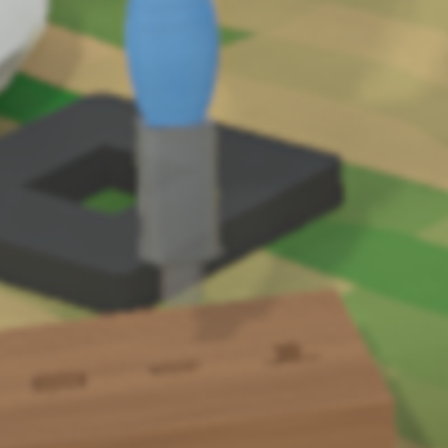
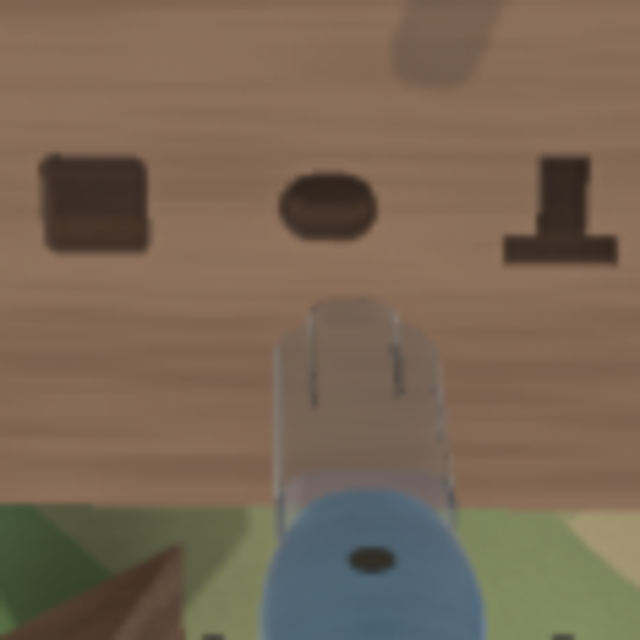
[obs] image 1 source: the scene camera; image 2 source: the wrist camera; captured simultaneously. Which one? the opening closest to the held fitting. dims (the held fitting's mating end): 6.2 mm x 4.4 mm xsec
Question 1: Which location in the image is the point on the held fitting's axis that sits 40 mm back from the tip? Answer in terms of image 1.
(171, 27)
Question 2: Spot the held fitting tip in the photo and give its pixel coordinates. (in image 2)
(352, 324)
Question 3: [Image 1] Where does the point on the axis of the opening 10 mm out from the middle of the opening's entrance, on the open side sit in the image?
(167, 301)
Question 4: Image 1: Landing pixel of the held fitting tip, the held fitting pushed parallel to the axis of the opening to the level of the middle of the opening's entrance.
(190, 373)
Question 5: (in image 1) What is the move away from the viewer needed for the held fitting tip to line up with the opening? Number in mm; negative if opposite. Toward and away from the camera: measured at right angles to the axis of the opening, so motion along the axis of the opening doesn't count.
3.4
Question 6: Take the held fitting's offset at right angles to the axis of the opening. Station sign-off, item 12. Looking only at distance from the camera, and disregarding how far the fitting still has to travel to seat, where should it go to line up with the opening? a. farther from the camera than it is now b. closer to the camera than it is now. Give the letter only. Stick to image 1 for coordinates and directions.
a
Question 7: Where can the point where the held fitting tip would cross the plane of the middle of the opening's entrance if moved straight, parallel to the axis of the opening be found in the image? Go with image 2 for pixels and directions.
(354, 255)
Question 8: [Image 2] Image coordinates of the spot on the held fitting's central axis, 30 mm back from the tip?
(368, 550)
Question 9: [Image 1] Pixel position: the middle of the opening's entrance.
(174, 367)
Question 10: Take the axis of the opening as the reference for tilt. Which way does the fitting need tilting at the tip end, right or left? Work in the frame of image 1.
Right
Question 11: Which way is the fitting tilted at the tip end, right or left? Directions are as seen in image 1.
Left
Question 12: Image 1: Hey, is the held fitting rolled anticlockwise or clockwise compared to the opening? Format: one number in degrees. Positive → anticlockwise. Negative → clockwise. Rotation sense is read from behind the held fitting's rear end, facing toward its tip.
1
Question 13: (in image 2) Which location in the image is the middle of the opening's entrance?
(328, 208)
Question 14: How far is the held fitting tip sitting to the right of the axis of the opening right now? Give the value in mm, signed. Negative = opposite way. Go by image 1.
2.2
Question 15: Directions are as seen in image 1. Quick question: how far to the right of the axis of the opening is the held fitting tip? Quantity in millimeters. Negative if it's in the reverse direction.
2.2
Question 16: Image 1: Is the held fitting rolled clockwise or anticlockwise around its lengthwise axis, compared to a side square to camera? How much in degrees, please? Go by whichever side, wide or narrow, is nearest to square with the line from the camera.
Unclear from this view: somewhere between 17° clockwise and 31° anticlockwise. A closer look or another angle would help.
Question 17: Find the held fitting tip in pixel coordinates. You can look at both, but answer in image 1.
(183, 300)
